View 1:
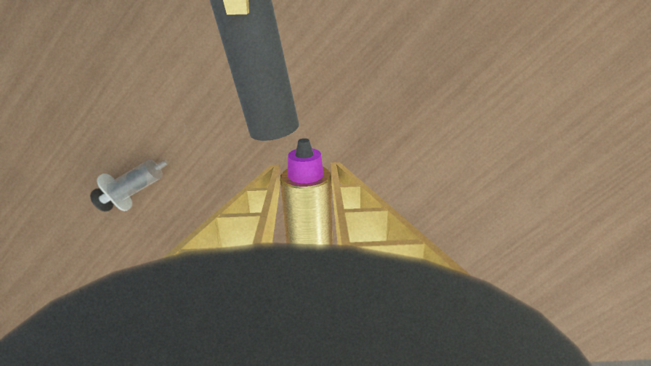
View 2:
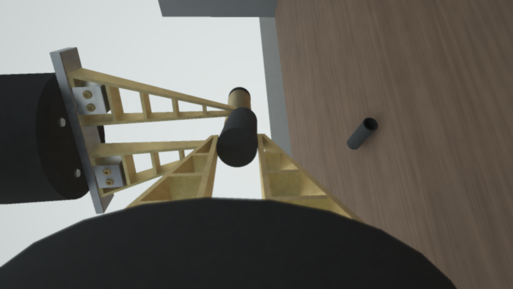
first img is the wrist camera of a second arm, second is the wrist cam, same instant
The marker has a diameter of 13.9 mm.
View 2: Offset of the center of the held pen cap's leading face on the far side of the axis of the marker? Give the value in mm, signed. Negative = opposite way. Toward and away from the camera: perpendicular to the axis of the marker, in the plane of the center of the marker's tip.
-10.9

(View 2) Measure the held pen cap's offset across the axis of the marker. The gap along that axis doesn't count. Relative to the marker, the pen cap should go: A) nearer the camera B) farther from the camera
B

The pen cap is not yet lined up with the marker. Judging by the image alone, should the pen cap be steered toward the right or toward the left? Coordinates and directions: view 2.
Toward the left

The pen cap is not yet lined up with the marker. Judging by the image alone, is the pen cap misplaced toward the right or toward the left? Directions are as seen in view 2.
Toward the right

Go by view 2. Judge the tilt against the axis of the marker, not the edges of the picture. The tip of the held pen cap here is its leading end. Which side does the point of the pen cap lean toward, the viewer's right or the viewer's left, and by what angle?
The viewer's right, 2.7°

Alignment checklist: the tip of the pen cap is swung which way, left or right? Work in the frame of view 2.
right

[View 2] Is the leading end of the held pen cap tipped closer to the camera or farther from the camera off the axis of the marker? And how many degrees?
8.1° farther

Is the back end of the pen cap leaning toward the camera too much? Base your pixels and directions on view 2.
Yes
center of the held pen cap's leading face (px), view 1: (274, 129)
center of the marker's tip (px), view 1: (303, 140)
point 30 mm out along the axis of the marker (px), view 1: (298, 56)
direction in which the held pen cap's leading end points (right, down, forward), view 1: [0.17, 0.84, 0.52]
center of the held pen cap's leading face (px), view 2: (242, 121)
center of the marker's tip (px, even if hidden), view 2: (237, 135)
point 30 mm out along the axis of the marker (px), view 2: (236, 156)
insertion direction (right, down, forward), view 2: [-0.04, -0.42, 0.91]
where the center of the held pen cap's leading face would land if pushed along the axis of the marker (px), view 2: (242, 119)
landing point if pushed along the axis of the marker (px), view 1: (275, 137)

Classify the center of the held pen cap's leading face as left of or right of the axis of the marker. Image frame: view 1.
left
